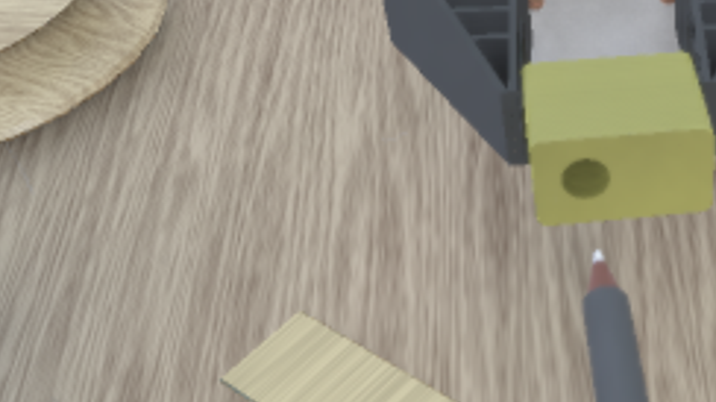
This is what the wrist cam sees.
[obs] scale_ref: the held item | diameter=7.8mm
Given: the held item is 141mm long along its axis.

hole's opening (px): (585, 179)
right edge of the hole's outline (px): (609, 175)
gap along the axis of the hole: 23.7 mm
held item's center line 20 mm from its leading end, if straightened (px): (608, 329)
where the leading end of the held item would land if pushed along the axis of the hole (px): (585, 173)
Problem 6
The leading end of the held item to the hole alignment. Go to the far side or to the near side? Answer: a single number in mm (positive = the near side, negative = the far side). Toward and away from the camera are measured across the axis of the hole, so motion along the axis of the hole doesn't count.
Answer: -1.4
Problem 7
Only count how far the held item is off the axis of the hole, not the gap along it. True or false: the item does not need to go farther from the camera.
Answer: False
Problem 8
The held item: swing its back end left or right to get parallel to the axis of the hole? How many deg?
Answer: 1 degree left
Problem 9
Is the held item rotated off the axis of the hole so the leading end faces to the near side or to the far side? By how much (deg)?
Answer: 3 degrees to the far side
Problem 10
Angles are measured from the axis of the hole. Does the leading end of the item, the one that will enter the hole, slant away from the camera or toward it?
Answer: away
